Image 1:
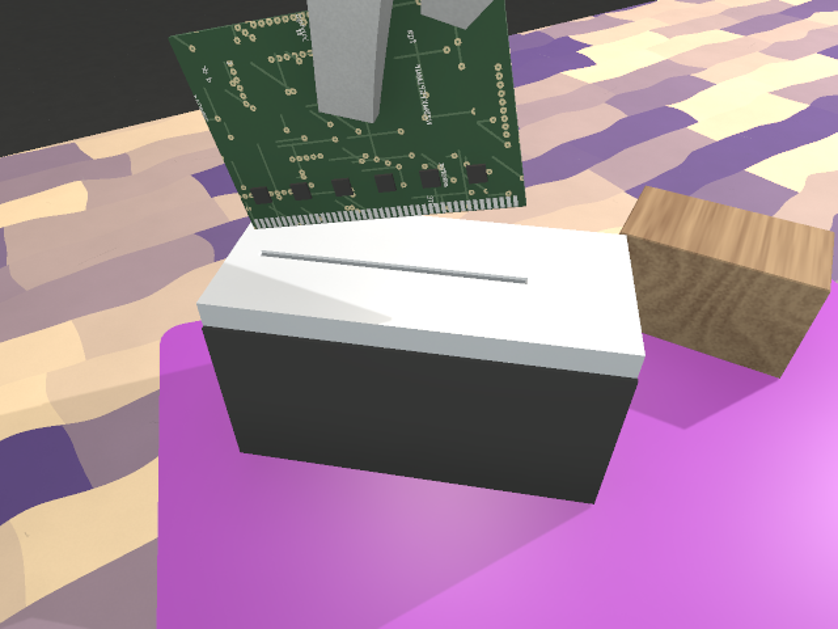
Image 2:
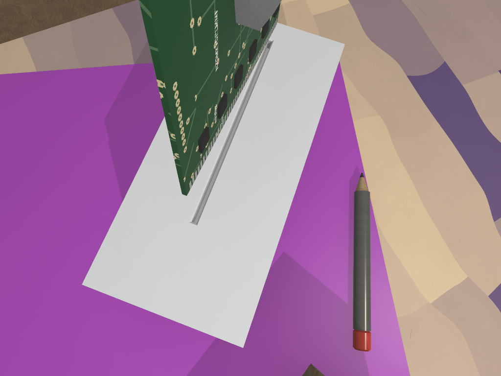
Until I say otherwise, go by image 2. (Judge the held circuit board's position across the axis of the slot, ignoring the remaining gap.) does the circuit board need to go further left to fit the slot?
yes

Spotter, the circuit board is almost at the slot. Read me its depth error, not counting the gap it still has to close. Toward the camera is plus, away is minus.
-2 mm

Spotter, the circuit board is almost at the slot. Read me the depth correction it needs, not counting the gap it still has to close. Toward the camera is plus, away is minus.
+2 mm

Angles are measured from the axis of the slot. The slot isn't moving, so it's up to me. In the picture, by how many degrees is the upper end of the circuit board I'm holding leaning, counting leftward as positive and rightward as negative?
-3°

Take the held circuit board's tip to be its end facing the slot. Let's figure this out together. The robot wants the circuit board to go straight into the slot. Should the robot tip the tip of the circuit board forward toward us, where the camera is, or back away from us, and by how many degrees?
Back away from us, 12 degrees.

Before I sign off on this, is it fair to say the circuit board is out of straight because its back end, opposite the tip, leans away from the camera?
Yes
